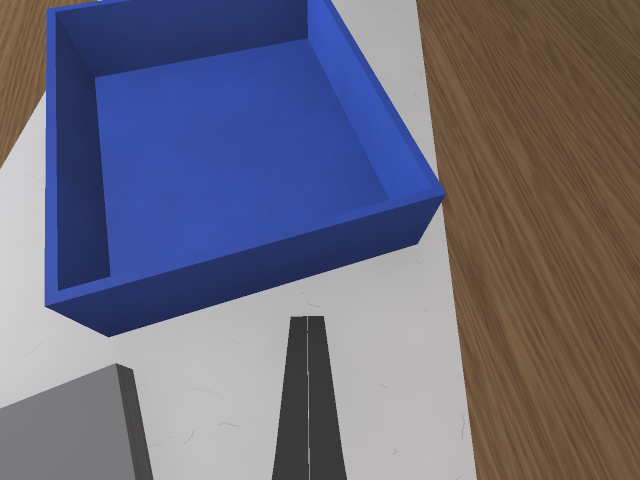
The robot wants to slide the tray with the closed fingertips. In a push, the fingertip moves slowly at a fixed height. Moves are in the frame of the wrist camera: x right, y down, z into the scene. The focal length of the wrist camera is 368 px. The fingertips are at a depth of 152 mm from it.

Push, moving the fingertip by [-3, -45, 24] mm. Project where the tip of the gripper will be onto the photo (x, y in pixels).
[303, 219]

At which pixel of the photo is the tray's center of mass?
[229, 134]

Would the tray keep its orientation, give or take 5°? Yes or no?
No
